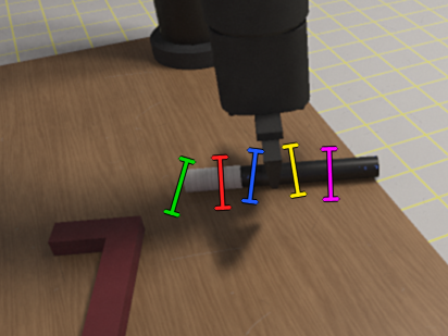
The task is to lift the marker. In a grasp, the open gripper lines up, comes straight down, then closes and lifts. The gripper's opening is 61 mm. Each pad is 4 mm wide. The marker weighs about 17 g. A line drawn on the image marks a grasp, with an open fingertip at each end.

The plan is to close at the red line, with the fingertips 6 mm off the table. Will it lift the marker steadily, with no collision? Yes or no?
Yes
